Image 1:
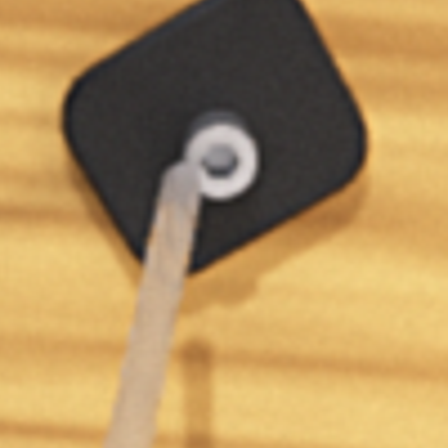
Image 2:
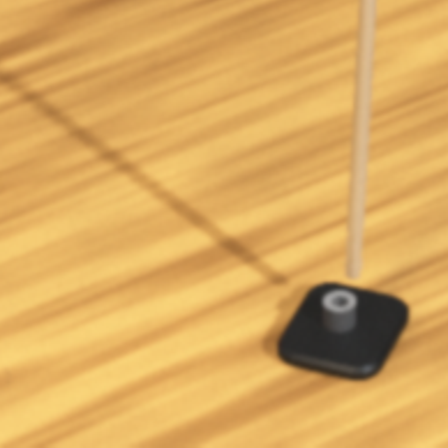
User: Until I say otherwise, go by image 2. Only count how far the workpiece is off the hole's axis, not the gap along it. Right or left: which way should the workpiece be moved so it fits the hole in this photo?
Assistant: left
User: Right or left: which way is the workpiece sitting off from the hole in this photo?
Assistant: right
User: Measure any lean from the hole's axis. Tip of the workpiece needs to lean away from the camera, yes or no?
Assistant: Yes
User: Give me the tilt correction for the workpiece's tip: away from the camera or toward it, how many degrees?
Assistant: Away from the camera, 6°
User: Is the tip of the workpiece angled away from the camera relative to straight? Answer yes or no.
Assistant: no
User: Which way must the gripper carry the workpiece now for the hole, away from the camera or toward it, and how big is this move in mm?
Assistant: Toward the camera, 2 mm.
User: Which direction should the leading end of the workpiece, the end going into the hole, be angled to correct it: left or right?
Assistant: right
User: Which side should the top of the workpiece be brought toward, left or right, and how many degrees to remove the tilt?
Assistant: Left, 2°
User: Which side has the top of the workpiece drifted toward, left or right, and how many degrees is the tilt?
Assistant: Right, 2°
